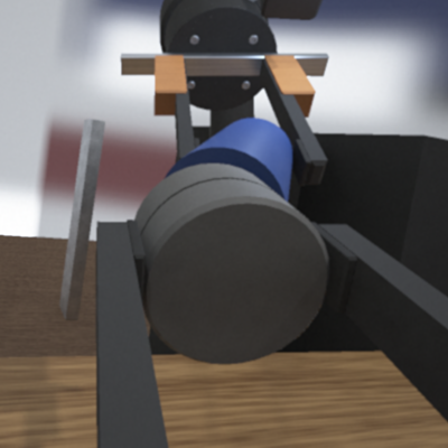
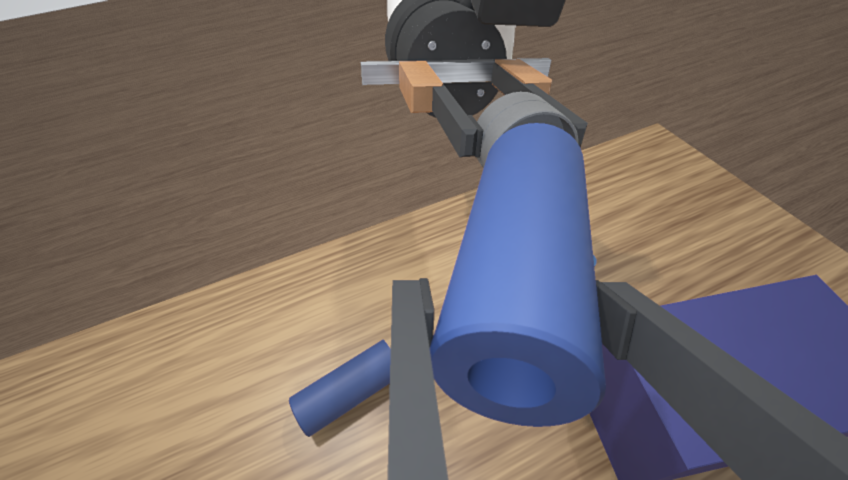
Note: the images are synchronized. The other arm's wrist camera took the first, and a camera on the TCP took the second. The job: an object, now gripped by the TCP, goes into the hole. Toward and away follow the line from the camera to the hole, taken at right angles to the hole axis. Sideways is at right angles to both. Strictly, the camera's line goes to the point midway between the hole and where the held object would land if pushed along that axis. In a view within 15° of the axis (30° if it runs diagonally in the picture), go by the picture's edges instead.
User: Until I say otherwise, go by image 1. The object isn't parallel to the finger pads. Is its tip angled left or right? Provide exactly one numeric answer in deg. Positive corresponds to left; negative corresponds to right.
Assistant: 18
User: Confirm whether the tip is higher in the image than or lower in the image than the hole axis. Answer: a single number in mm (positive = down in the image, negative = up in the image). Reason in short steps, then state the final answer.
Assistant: Tip at (218, 209), hole at (206, 236)
Gap along the axis ≈ 12.7 mm
Pushed straight in, it lands at (232, 228)
Its miss has a component of 7.1 px up in the image
Scale that way ≈ 3.73 px/mm
Offset = 7.1 / 3.73 = 1.9 mm
=> -1.9
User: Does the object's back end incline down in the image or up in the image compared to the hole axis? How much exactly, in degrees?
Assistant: down, 4°
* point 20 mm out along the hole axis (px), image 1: (189, 206)
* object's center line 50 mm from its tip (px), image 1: (241, 172)
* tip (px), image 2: (533, 168)
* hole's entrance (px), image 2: (533, 157)
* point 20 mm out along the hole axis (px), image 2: (556, 182)
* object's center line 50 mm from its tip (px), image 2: (523, 258)
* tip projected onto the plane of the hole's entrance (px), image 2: (519, 153)
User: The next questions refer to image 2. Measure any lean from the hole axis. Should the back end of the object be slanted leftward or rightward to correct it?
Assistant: It should be slanted rightward.
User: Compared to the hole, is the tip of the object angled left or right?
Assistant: Right.
